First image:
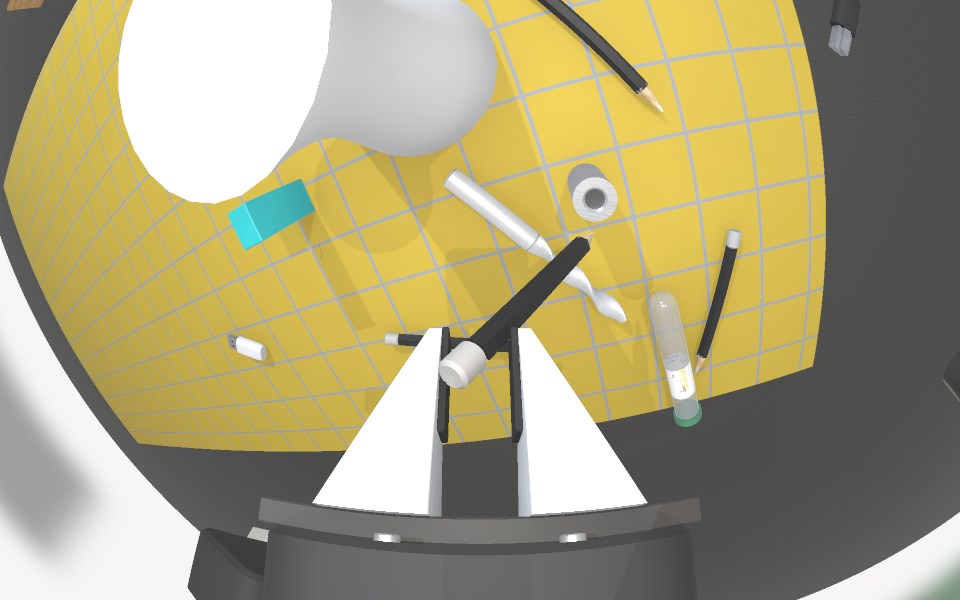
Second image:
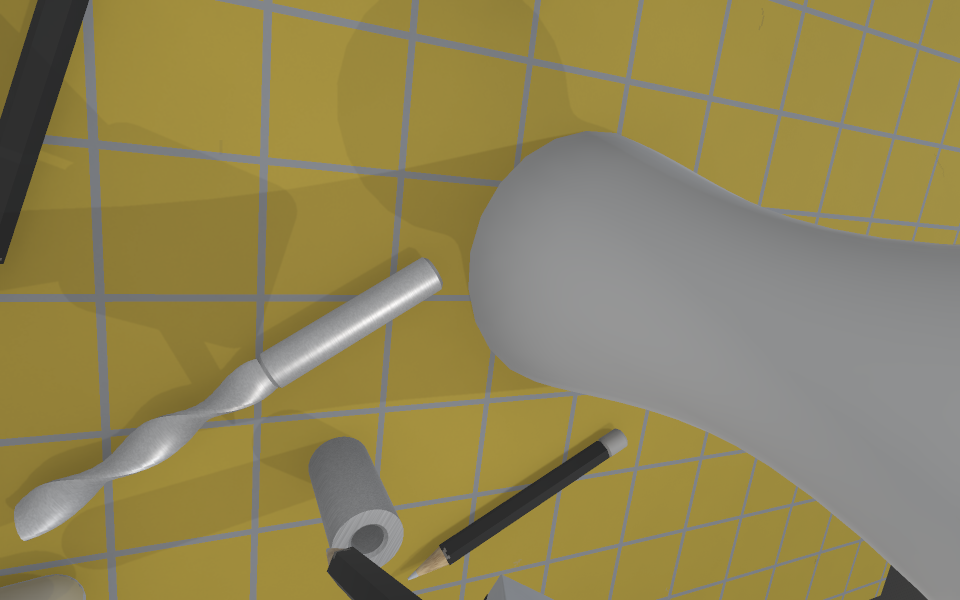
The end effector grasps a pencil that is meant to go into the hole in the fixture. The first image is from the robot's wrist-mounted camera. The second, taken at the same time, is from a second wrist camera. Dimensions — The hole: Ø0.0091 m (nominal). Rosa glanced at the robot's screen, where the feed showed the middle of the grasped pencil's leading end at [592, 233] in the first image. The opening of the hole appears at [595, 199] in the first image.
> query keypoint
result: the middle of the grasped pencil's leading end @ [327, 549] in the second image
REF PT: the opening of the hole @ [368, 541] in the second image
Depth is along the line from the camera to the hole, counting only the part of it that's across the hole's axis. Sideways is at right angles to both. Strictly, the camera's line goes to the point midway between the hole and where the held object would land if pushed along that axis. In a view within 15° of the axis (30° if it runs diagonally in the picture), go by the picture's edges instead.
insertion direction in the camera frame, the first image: [0.16, -0.47, 0.87]
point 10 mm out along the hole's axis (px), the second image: [377, 566]
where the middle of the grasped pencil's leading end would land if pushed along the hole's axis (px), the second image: [323, 533]
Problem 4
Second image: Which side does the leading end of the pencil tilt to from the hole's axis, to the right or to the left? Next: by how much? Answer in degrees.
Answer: left, 11°
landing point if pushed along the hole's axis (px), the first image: [590, 228]
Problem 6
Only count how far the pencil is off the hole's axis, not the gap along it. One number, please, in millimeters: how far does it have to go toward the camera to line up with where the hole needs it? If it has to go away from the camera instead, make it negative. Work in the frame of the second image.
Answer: -9 mm
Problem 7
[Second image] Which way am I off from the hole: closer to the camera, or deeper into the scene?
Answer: Closer to the camera.
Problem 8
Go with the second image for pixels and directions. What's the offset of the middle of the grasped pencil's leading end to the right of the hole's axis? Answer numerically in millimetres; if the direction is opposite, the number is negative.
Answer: -10
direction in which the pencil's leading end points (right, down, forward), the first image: [0.54, -0.46, 0.70]
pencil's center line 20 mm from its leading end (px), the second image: [351, 570]
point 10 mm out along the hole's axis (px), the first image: [598, 205]
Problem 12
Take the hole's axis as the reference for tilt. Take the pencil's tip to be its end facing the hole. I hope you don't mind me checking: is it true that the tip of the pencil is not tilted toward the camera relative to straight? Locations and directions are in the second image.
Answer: Yes
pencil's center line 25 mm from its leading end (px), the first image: [572, 254]
